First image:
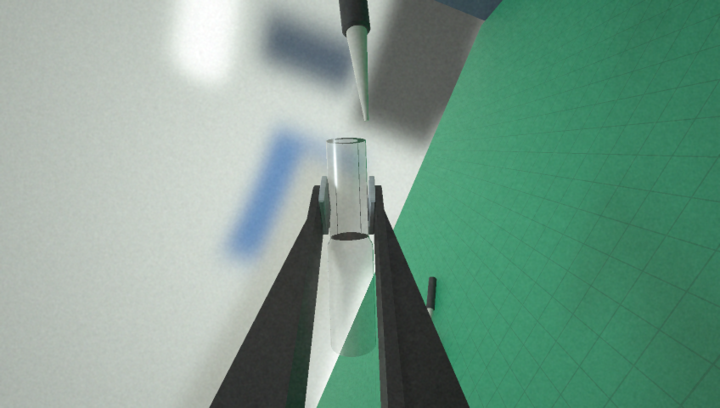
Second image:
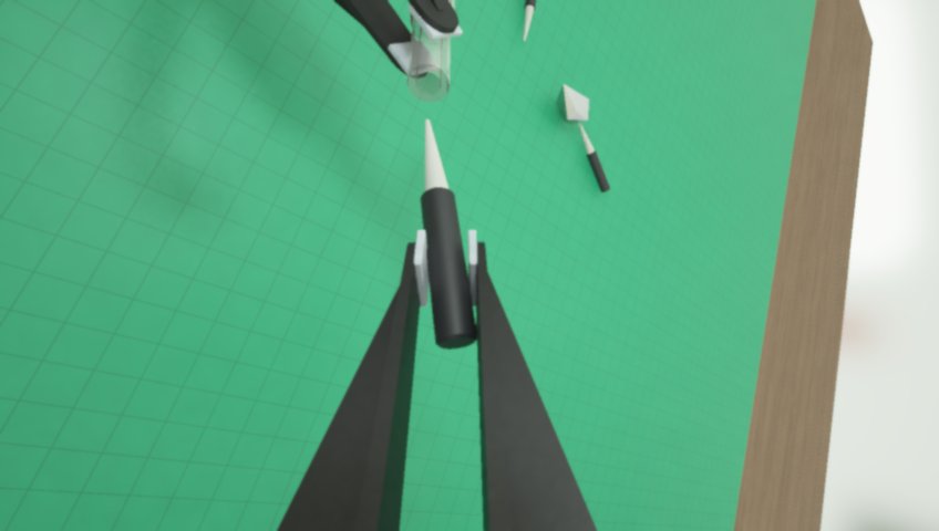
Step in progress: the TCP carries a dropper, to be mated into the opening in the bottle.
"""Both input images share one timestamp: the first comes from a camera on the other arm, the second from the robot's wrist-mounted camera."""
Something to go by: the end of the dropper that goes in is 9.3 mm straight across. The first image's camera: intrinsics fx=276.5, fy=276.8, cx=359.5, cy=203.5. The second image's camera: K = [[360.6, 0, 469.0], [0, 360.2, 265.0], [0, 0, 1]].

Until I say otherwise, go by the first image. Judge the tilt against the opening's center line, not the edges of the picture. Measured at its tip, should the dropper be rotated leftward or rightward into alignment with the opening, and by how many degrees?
Leftward, 4°
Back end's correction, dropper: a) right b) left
a
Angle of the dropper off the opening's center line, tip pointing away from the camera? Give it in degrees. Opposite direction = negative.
-6
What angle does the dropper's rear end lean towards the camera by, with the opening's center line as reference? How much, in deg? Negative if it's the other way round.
-6
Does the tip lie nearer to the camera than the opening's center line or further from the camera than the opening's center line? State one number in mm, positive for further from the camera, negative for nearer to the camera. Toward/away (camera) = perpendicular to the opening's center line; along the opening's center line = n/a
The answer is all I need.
5.0
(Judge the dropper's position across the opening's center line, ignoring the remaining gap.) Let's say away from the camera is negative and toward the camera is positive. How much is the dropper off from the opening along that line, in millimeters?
-5.0 mm
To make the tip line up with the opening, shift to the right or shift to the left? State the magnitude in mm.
left, 9.2 mm
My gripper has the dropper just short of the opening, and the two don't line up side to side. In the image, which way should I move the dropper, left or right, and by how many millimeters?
Left, 9.2 mm
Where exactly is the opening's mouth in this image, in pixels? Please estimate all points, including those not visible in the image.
(346, 140)
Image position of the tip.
(366, 121)
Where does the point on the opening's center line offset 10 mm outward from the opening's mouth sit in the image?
(345, 116)
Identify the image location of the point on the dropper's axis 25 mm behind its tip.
(360, 65)
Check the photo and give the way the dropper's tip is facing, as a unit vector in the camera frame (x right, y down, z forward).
[0.11, 0.99, -0.03]
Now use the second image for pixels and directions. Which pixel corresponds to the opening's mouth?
(428, 84)
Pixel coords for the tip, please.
(427, 121)
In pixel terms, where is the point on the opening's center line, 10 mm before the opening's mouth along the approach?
(427, 100)
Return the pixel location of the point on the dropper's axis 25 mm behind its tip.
(433, 166)
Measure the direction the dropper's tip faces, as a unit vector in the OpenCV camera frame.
[-0.15, -0.87, 0.46]
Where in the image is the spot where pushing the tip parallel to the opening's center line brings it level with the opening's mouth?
(428, 106)
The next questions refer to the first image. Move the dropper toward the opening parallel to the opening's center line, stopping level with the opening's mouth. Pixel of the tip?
(367, 141)
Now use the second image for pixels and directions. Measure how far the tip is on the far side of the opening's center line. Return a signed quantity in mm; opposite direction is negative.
10.5
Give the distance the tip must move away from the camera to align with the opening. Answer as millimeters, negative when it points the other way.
-10.5
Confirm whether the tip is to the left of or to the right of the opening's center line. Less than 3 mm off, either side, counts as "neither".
neither
